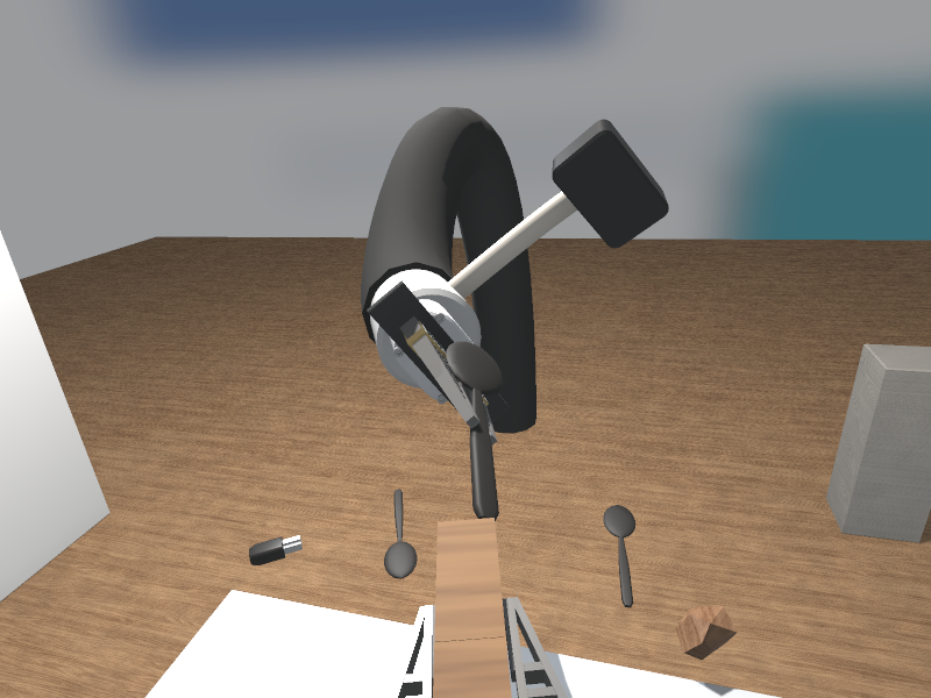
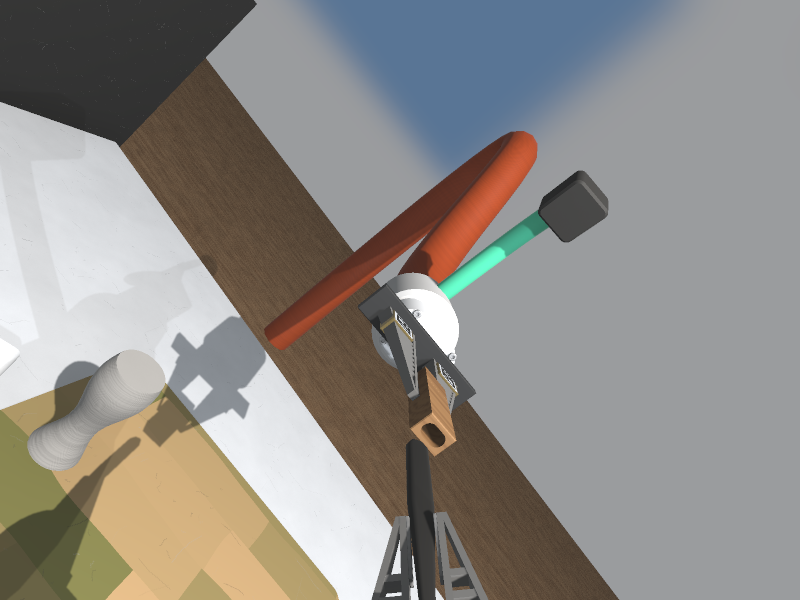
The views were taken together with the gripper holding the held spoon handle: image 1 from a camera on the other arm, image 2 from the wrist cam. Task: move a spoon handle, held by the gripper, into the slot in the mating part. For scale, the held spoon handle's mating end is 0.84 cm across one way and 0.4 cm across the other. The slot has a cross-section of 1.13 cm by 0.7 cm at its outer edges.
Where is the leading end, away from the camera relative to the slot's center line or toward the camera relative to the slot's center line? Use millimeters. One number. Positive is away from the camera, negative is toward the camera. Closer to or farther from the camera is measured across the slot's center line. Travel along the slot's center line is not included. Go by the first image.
4.0
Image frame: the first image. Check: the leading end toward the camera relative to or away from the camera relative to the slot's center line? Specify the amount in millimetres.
away, 4.0 mm
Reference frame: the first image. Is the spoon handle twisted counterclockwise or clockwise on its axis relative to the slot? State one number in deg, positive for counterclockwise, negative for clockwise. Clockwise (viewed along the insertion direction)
32
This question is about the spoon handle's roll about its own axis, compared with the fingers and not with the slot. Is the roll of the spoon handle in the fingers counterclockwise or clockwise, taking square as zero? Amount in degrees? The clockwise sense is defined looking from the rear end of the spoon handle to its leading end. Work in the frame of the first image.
clockwise, 26°
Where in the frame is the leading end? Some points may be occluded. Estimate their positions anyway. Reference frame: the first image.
[486, 520]
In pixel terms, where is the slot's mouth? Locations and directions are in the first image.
[467, 533]
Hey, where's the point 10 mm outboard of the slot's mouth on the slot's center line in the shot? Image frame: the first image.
[466, 508]
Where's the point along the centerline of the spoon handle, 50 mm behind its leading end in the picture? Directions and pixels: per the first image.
[479, 422]
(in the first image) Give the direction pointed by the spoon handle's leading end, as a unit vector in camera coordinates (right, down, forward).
[0.02, 0.46, -0.89]
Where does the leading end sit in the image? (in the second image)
[416, 442]
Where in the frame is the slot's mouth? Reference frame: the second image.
[433, 435]
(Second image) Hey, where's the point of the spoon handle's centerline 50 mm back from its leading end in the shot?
[422, 537]
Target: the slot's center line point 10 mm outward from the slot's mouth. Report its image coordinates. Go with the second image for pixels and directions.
[434, 448]
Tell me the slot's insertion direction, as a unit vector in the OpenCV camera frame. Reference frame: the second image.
[0.00, -0.22, 0.97]
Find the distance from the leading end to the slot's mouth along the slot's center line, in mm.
8.8 mm
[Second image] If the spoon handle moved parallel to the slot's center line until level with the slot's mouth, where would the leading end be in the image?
[415, 431]
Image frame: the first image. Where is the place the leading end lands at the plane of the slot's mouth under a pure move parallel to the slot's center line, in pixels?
[488, 543]
